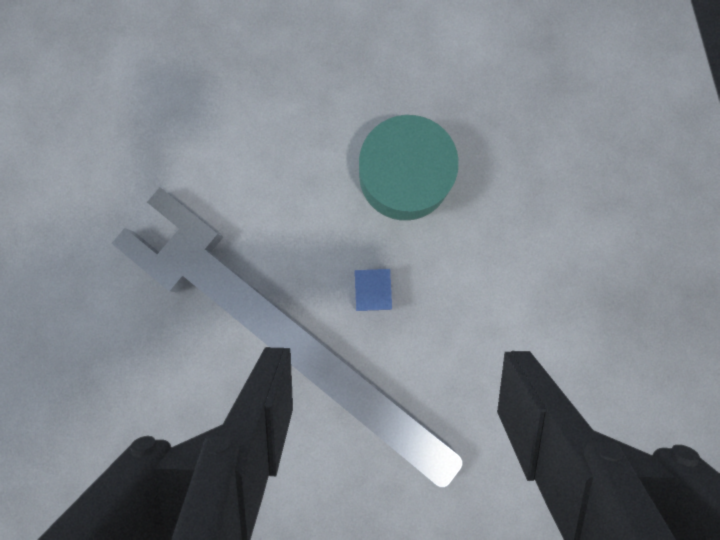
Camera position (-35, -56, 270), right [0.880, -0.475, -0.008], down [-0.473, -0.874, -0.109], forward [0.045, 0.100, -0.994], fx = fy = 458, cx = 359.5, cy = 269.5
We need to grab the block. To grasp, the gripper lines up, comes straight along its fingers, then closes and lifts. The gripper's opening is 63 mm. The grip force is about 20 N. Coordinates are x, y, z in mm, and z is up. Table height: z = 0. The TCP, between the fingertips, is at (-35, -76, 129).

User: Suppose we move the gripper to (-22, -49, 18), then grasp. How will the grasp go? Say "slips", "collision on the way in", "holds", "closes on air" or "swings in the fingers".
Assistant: closes on air

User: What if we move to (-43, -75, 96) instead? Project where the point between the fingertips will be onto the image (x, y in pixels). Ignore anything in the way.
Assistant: (368, 377)

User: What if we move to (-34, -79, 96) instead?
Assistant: (394, 373)

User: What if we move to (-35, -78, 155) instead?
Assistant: (405, 398)

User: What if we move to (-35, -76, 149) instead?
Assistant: (401, 390)

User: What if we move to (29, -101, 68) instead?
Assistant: (542, 342)

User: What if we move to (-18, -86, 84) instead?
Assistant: (435, 366)

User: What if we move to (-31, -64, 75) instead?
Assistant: (381, 332)
